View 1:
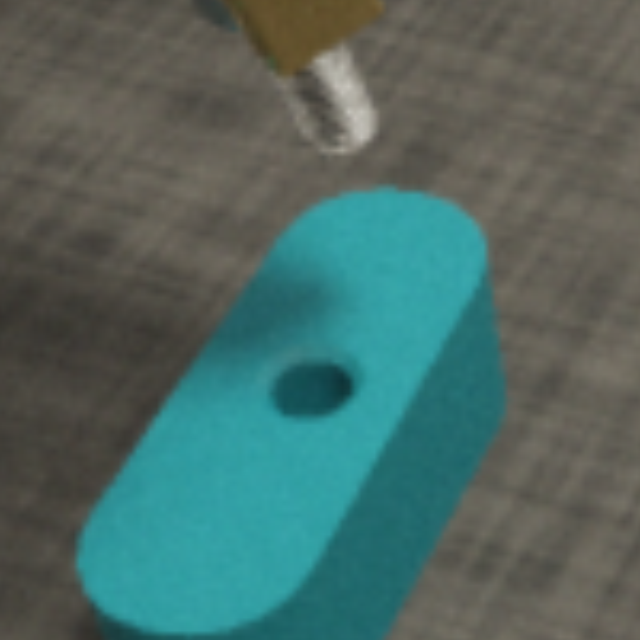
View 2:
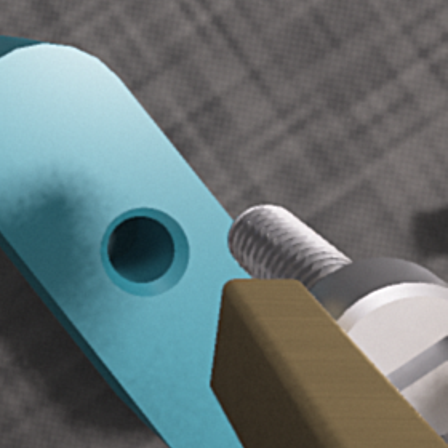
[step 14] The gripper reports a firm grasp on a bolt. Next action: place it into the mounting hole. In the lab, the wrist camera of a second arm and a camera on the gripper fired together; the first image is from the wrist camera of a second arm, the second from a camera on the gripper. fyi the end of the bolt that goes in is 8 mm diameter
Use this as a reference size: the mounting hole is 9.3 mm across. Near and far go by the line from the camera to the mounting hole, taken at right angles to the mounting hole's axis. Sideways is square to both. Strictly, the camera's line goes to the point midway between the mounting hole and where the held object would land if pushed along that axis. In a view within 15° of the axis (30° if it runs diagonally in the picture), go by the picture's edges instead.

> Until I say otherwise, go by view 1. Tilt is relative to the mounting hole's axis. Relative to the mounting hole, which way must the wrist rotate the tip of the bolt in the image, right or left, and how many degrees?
Left, 10.6 degrees
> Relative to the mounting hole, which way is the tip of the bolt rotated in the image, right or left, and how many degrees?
Right, 10.6 degrees
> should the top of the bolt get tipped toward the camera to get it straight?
no
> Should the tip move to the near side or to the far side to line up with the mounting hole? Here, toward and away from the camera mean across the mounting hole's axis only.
near side
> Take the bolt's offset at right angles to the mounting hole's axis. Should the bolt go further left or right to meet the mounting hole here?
left
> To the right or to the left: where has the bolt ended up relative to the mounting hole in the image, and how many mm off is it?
To the right, 9.0 mm
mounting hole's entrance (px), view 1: (309, 381)
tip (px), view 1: (340, 130)
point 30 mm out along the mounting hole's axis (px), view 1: (261, 179)
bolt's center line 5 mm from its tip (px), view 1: (325, 96)
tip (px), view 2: (261, 237)
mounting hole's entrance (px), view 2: (144, 252)
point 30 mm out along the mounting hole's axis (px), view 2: (247, 316)
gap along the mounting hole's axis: 32.5 mm
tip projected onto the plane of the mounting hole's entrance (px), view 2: (148, 184)
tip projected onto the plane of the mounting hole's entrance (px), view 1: (384, 351)
